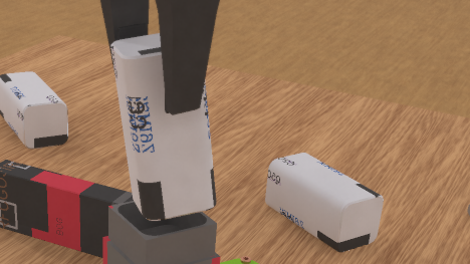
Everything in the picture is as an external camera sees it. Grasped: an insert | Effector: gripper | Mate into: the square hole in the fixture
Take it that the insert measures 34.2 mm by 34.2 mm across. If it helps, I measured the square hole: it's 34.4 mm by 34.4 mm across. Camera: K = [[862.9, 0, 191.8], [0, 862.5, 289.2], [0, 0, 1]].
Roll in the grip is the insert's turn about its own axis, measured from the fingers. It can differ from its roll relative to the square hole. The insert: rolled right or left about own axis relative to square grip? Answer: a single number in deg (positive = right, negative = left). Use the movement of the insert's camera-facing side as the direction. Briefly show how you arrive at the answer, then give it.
Across its tip, its midline runs from (140, 209) to (207, 195)
Square in the fingers, that would run from (143, 212) to (203, 192)
So it's rolled about 15° left
=> -15
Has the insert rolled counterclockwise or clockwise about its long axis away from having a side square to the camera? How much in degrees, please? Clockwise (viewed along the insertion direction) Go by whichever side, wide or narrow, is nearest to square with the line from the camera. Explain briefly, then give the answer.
Across its tip, its midline runs from (140, 209) to (207, 195)
Square to the camera, that would run from (139, 206) to (208, 198)
So it's rolled about 12° counterclockwise
=> 12° counterclockwise
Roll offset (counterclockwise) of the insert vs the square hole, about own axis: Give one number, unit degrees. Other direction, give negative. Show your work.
Across its tip, its midline runs from (140, 209) to (207, 195)
Matched to the square hole, that would run from (143, 212) to (203, 192)
So it's rolled about 15° clockwise
=> -15
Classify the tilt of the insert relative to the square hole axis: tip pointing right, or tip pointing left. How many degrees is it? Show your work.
Tip at (174, 202)
50 mm back along its center line: (161, 96)
If it were straight, that would be at (178, 98)
The difference has a component of 17.3 px left
At about 2.31 px/mm, that's 17.3 / 2.31 = 7.5 mm
Its upper end leans asin(7.5 / 50) = 9° that way, so its tip points right
=> 9° right
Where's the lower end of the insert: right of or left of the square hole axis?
right
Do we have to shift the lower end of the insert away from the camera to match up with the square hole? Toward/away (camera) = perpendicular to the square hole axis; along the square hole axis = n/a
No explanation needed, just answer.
yes
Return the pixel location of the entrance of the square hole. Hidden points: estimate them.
(162, 214)
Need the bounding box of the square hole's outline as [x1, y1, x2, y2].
[112, 193, 212, 238]
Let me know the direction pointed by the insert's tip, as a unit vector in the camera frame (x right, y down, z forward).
[0.10, 0.87, 0.49]
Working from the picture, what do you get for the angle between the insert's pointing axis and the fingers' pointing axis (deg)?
7
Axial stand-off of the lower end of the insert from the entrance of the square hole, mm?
8.6 mm
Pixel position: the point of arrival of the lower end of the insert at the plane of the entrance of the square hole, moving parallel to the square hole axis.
(173, 218)
